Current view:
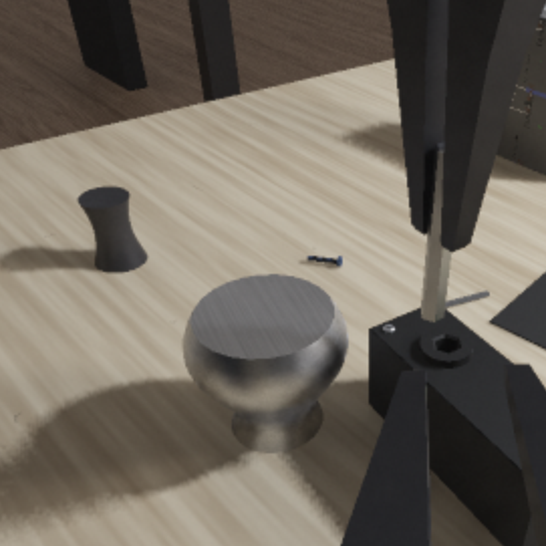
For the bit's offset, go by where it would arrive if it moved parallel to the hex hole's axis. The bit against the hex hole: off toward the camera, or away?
toward the camera
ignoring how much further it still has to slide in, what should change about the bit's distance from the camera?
make it farther
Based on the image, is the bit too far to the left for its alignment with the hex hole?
Yes
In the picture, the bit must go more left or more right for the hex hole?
More right
